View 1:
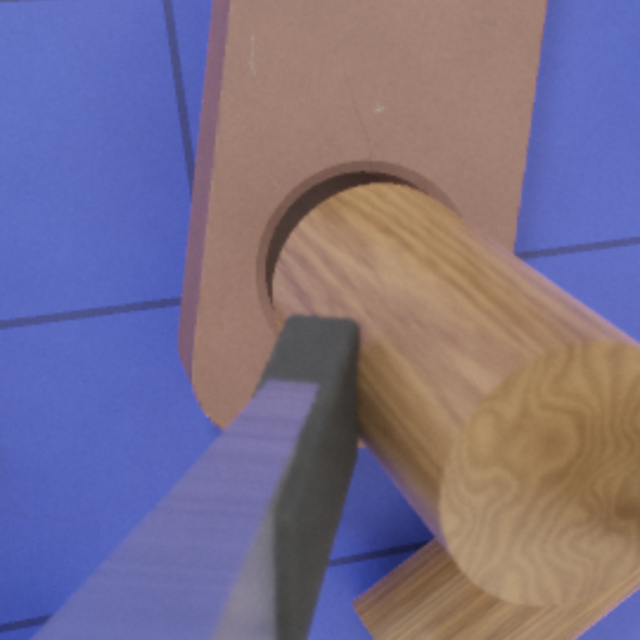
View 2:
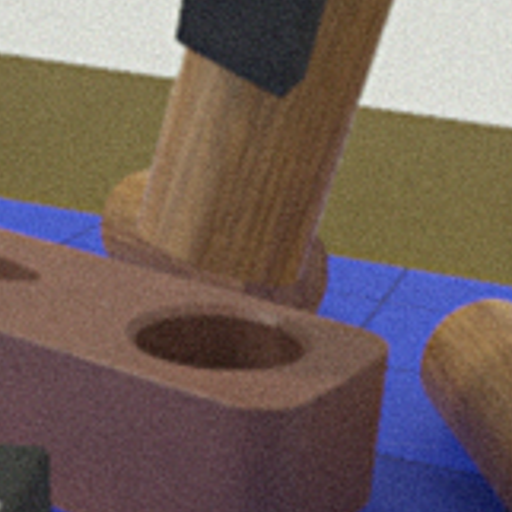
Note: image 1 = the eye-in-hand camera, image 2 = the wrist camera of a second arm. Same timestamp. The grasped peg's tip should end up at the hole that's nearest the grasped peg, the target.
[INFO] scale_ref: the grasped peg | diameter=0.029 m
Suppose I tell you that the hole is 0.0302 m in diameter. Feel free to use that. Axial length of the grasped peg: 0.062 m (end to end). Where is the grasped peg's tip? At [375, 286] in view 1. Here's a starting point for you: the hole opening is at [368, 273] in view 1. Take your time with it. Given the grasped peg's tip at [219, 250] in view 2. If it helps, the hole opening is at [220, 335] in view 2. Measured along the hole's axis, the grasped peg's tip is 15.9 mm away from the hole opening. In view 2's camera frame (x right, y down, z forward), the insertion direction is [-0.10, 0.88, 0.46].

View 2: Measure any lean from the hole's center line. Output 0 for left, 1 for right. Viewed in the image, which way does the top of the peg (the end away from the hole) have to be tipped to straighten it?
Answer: 0
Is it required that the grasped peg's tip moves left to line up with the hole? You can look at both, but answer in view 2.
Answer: No
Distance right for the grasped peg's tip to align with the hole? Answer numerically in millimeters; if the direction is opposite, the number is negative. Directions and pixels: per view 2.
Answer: 1
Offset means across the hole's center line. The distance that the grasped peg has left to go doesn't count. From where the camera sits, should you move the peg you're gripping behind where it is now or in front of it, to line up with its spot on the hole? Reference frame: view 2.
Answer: Behind
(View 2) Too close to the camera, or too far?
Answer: Too close.
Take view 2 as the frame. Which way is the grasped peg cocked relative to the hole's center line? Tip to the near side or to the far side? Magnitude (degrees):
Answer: Near side, 1°
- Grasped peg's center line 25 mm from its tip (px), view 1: [441, 348]
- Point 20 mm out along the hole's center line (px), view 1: [398, 288]
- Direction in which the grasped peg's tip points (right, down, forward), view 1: [-0.43, -0.36, 0.83]
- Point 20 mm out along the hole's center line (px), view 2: [226, 223]
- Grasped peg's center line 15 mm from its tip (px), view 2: [246, 164]
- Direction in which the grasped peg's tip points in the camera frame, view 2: [-0.33, 0.85, 0.41]
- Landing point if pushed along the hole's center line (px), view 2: [214, 339]
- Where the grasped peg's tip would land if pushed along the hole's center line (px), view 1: [353, 273]
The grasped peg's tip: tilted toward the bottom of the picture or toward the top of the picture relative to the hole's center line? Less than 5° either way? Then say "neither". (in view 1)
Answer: Up
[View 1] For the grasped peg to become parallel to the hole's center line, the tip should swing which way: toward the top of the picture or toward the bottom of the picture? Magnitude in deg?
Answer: Down, 12°
